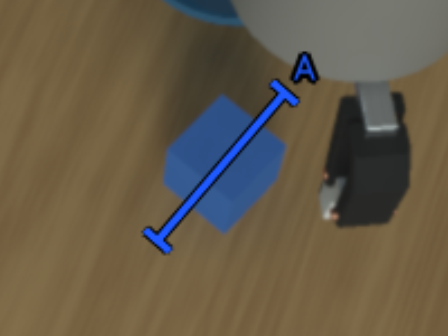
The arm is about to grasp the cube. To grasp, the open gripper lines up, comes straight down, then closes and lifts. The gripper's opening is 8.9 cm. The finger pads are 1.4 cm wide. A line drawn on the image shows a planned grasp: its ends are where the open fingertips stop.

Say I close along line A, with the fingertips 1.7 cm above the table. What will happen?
It's held firmly, and lifts cleanly.
